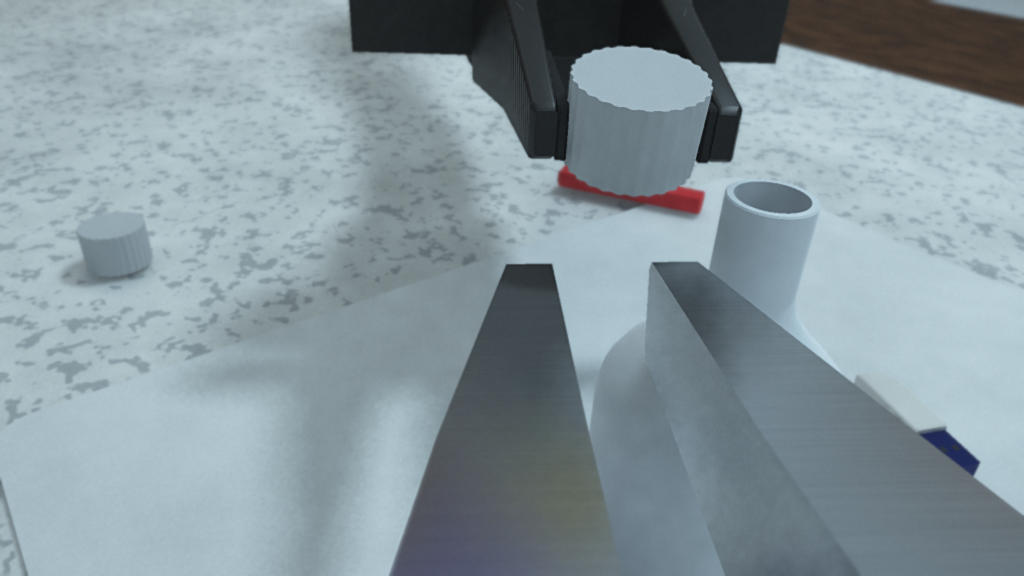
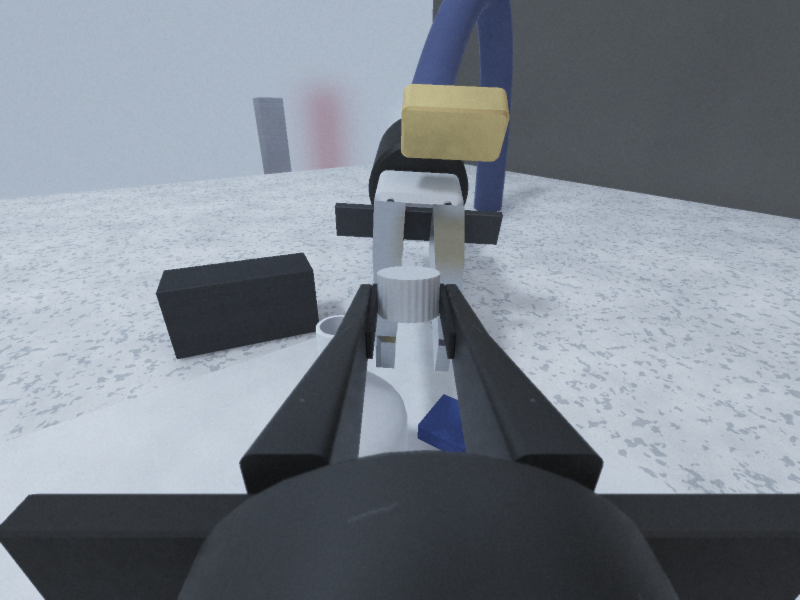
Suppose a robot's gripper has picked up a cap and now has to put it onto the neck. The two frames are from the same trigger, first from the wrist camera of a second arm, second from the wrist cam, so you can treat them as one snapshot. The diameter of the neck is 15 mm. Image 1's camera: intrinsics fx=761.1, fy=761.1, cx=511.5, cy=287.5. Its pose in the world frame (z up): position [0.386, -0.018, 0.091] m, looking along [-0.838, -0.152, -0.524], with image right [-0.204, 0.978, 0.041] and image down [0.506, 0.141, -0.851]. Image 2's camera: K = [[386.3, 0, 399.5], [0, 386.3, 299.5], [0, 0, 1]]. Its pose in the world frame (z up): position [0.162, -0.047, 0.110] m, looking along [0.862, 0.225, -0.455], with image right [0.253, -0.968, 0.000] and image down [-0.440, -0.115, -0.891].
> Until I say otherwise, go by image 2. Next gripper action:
Swing the cap's top 10 degrees closer to the camera, pivoting on its lower end. Shift the cap 24 mm left and 3 mm farther from the camera. Then guide it straight on.
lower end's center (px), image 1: [627, 158]
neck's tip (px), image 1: [772, 196]
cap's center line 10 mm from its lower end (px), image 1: [637, 100]
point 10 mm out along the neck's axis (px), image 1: [786, 137]
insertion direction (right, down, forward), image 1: [-0.04, 0.85, 0.52]
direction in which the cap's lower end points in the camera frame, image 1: [-0.05, 0.75, 0.66]
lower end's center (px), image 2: [408, 312]
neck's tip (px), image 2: [337, 325]
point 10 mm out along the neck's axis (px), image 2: [335, 299]
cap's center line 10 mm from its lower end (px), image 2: [408, 283]
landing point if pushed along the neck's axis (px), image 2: [408, 326]
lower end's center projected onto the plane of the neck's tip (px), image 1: [622, 191]
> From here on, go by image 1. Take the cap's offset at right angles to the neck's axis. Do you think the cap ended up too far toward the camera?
Yes
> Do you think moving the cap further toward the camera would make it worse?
Yes
